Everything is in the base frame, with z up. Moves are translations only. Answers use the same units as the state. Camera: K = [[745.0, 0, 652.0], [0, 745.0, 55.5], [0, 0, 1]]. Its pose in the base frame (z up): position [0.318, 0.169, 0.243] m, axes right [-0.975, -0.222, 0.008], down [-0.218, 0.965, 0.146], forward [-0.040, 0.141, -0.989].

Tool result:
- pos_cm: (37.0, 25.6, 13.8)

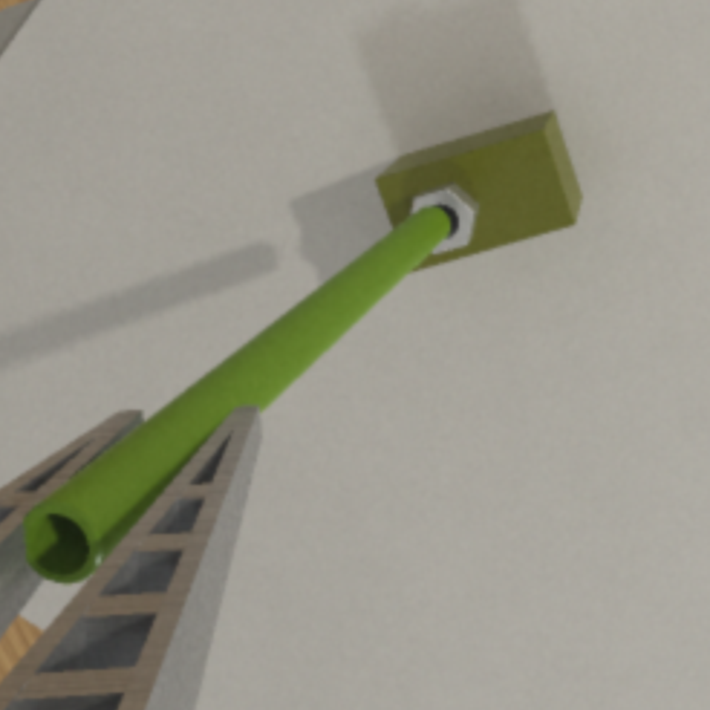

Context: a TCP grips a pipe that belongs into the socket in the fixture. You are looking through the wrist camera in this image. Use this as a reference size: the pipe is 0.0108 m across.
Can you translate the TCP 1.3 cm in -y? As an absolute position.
(37.0, 24.3, 13.8)
